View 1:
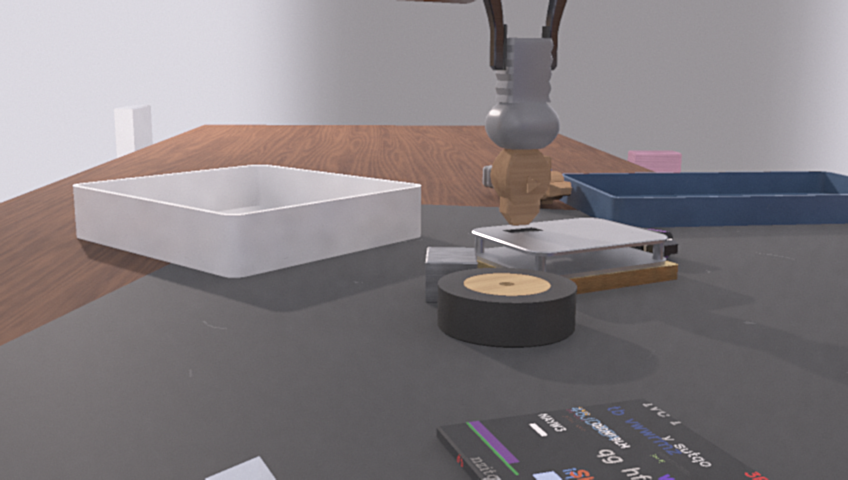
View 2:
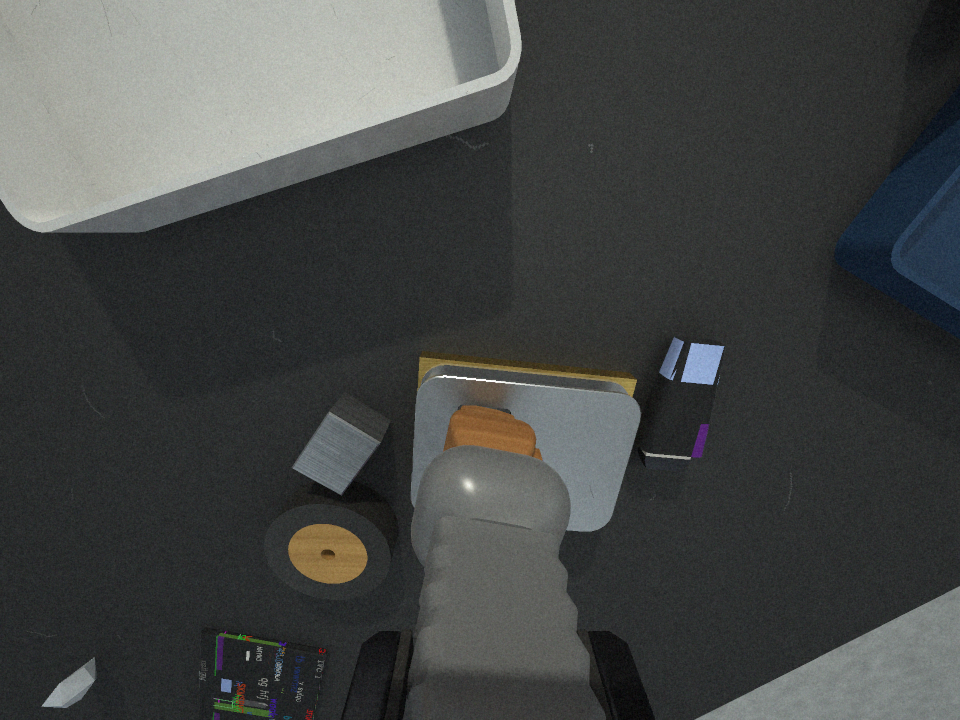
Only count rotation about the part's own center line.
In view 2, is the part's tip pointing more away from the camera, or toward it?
away

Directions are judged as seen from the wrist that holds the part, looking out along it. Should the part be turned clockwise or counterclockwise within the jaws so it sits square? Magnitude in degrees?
12.4° counterclockwise

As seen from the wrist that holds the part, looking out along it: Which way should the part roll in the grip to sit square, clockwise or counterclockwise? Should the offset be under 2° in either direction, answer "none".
counterclockwise
